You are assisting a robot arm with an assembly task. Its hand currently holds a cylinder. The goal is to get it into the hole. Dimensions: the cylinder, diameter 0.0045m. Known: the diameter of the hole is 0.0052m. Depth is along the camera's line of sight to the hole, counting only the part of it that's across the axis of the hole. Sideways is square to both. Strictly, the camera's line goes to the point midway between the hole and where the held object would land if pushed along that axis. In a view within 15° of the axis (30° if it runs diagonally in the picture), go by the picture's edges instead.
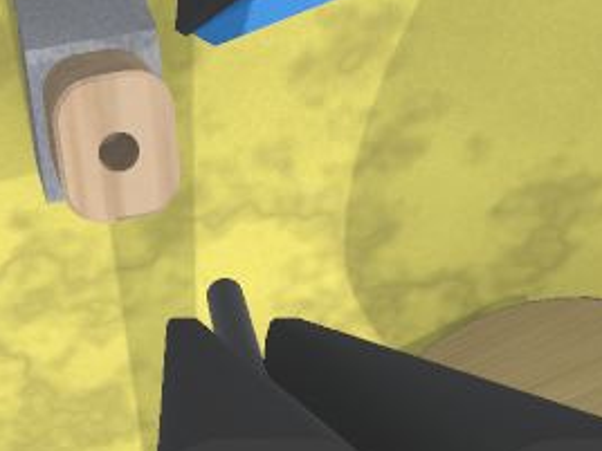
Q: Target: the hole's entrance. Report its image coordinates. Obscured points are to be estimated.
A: (118, 152)
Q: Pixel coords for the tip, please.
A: (224, 293)
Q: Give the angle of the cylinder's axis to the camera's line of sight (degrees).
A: 18 degrees
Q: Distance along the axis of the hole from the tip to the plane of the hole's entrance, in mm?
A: Can't tell exactly when looking along the axis: about 2 to 19 mm. A look from the side would help.
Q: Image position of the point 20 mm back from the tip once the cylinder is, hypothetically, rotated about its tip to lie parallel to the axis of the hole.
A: (261, 353)
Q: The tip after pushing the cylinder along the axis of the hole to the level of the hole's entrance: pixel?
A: (211, 273)
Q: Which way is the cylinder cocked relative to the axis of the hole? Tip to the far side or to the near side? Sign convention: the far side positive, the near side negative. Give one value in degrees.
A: 6
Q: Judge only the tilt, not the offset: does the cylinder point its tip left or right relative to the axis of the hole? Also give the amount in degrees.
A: Right, 5 degrees
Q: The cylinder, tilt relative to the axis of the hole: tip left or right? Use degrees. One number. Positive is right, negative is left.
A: 5
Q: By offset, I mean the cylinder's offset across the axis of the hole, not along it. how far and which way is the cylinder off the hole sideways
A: 2.1 mm right
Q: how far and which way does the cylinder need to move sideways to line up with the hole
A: 2.1 mm left
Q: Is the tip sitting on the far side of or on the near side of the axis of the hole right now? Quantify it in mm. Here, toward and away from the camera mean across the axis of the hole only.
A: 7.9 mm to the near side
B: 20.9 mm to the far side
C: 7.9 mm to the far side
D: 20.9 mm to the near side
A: B
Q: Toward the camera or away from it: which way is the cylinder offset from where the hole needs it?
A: Away
